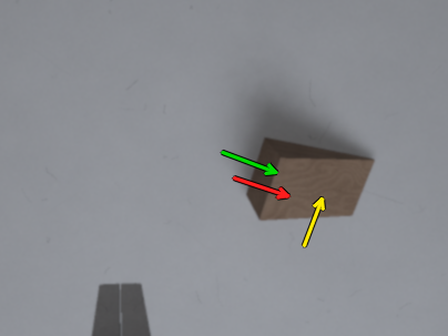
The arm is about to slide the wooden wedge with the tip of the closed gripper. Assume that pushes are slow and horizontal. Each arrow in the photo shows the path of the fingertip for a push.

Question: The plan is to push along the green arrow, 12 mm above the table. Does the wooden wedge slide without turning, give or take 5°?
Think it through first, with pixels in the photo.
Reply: The push goes from (222, 152) to (275, 172).
In the photo, it goes mostly right.
The center of mass is at (299, 181).
The push's line passes through the center of mass.
Pushing right, through the center of mass, slides it with almost no turn.
Answer: Yes.
